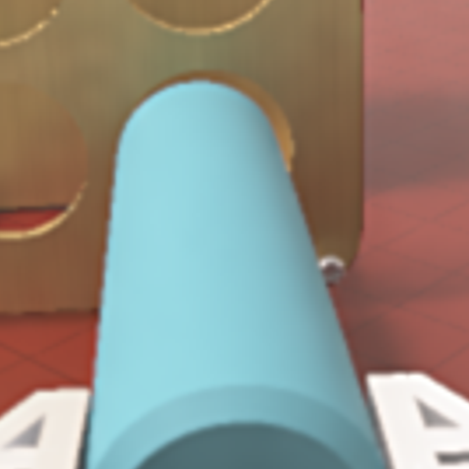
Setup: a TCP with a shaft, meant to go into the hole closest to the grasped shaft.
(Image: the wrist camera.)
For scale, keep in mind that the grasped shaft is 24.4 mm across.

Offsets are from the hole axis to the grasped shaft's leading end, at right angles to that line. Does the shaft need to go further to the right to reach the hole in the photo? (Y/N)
Y
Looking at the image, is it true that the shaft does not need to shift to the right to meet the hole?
No
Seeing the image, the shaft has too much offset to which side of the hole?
The left
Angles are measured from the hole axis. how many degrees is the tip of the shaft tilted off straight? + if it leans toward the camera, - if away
-2.6°
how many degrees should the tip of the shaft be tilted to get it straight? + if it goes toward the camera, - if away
+2.6°
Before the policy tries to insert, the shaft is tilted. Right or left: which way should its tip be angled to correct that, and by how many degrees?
Right, 1.8 degrees
